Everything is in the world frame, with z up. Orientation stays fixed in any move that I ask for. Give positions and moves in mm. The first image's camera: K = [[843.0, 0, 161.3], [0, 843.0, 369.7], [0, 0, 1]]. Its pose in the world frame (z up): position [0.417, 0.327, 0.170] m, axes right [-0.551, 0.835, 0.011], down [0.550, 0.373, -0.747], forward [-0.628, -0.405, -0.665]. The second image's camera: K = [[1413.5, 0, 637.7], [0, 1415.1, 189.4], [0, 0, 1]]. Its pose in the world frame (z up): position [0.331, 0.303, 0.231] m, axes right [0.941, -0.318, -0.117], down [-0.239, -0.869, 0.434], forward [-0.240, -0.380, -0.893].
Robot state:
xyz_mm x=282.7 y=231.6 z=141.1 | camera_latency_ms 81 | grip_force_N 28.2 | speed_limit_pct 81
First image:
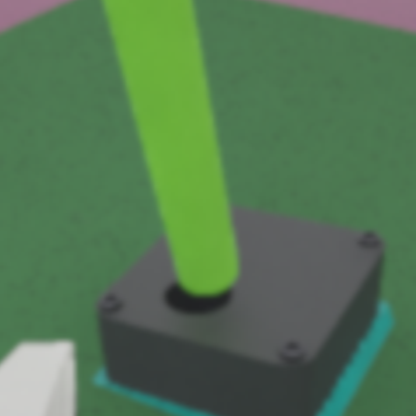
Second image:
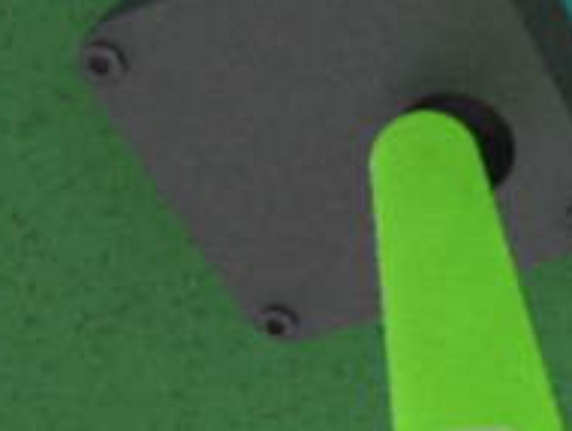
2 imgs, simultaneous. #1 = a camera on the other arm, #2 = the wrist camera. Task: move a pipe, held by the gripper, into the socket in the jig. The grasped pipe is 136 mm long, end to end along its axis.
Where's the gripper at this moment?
x=282.7 y=231.6 z=141.1

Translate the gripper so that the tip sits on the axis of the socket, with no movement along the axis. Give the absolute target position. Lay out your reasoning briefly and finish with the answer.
Now at x=282.7 y=231.6 z=141.1
Move by x=2.8 y=-2.0 z=-0.2
x: 282.7 + 2.8 = 285.5
y: 231.6 - 2.0 = 229.6
z: 141.1 - 0.2 = 140.9
Answer: x=285.5 y=229.6 z=140.9
